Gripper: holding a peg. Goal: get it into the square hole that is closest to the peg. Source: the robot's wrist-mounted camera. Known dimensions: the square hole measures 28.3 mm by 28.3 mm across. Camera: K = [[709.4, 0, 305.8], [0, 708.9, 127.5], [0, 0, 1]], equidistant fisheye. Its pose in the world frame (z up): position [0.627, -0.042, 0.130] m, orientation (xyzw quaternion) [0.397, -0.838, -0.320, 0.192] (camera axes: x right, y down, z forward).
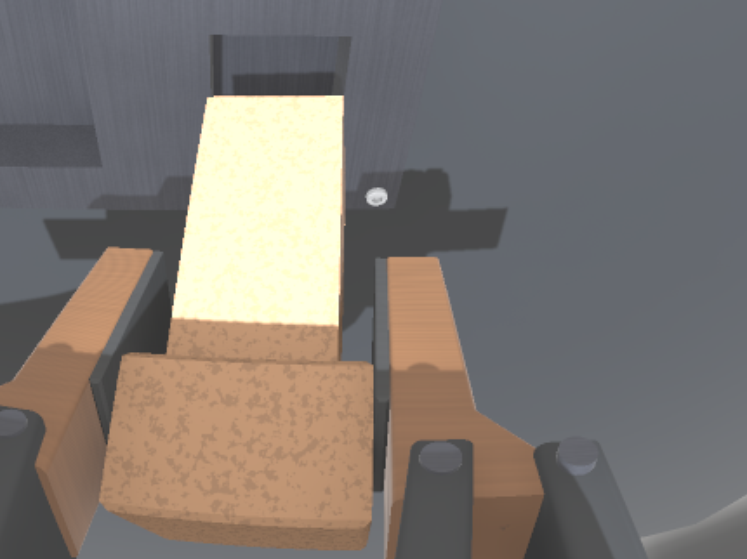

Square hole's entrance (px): [278, 89]
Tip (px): [280, 138]
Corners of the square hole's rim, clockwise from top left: [209, 35], [351, 36], [338, 138], [212, 137]
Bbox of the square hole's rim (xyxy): [209, 35, 351, 138]
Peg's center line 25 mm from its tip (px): [271, 250]
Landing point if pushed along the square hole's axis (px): [277, 89]
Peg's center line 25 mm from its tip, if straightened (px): [286, 240]
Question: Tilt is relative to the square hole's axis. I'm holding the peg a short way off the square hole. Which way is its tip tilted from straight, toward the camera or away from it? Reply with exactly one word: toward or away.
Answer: toward
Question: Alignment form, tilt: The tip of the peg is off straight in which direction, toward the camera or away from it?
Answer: The tip is off straight by 7° toward the camera.
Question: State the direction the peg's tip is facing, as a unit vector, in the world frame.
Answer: [0.03, -0.17, -0.99]
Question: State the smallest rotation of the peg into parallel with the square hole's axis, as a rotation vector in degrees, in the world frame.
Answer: [10, 2, 0]
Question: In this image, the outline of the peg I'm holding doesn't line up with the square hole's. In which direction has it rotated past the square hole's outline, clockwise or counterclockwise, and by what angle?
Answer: Counterclockwise, 7°.
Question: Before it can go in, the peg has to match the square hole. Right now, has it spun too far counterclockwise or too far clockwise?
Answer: counterclockwise
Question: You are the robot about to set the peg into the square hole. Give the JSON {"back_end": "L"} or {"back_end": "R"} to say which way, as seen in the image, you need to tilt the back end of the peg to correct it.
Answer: {"back_end": "R"}
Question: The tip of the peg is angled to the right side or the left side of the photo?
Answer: It is angled to the right side.
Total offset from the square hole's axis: 0 mm
